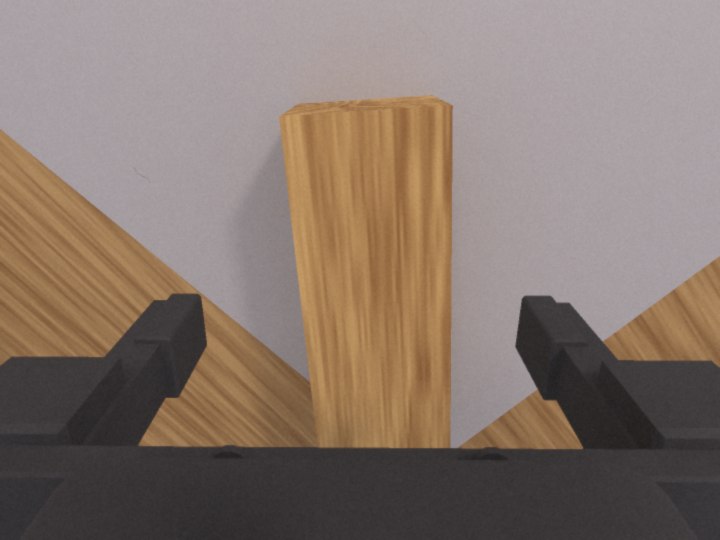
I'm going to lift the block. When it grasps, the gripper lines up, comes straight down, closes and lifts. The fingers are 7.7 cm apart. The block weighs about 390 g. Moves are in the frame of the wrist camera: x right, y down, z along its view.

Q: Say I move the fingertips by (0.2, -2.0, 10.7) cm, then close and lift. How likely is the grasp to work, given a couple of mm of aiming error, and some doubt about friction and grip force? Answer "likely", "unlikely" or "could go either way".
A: likely

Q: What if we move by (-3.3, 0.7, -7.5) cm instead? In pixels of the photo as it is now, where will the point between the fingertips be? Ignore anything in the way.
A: (28, 464)

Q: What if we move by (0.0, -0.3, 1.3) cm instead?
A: (361, 304)
